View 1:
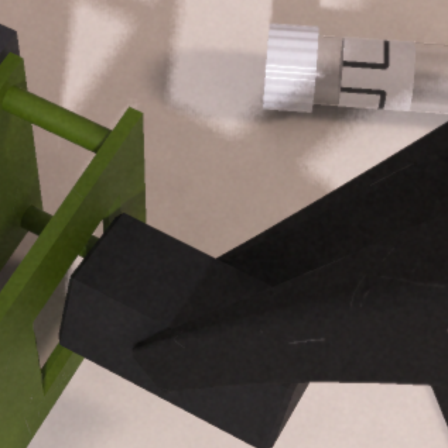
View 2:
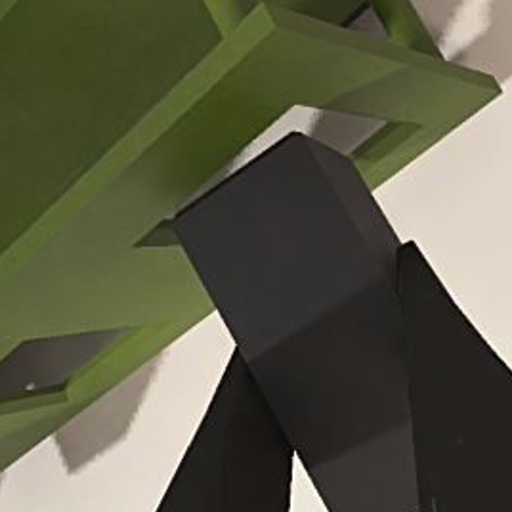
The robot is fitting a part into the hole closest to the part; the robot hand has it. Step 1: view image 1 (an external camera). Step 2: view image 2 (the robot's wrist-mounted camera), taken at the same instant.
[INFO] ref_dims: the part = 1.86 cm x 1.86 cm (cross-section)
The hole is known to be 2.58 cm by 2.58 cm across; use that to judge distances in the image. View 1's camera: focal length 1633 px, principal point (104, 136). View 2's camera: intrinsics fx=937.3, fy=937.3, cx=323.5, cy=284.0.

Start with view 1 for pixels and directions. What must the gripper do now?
Tilt the part's rear end 3.5° towards the camera, pivoting on its tip. Roll it 14.9° counterclockwise, as seen from its rear end. Move the part 3.8 mm down in the image and 5.8 mm away from the camera. Then push it straight in.
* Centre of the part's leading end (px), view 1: (86, 276)
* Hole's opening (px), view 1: (81, 296)
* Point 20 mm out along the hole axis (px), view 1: (177, 345)
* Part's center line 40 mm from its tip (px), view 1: (288, 379)
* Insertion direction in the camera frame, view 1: [-0.86, -0.40, 0.30]
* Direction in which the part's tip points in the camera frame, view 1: [-0.87, -0.42, 0.25]
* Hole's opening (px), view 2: (284, 183)
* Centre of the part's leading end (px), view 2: (261, 182)
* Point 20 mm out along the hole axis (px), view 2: (355, 319)
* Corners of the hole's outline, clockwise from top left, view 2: (152, 238), (296, 114), (407, 132), (275, 235)
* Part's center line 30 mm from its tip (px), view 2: (385, 397)
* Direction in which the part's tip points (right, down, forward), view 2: [-0.49, -0.85, 0.19]
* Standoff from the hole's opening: 0.8 mm
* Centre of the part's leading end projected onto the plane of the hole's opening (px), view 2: (258, 176)
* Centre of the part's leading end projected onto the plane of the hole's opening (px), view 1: (82, 274)
